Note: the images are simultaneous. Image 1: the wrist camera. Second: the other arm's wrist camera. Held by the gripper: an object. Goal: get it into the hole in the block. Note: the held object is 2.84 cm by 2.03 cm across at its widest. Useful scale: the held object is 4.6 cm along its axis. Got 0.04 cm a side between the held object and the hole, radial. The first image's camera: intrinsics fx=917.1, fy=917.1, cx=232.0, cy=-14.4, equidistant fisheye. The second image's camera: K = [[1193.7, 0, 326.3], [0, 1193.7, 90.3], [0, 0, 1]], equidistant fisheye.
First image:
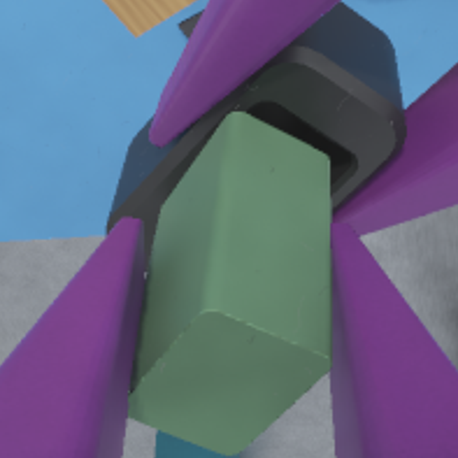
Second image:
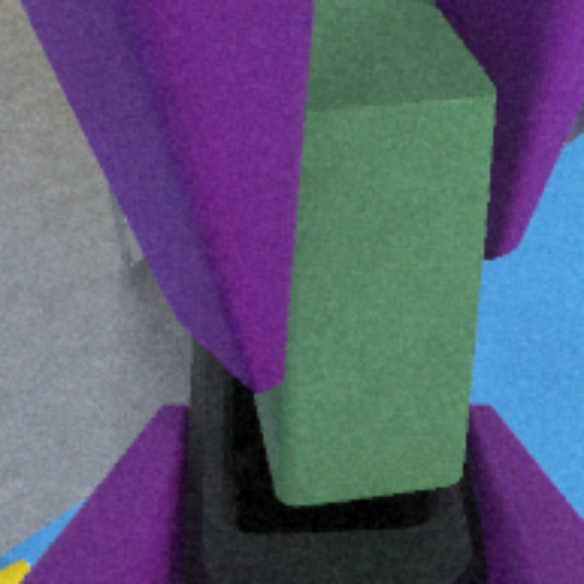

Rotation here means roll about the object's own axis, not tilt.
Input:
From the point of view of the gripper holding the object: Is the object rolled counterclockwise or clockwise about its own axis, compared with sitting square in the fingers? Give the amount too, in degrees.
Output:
29° clockwise

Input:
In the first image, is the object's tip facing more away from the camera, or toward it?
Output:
Away
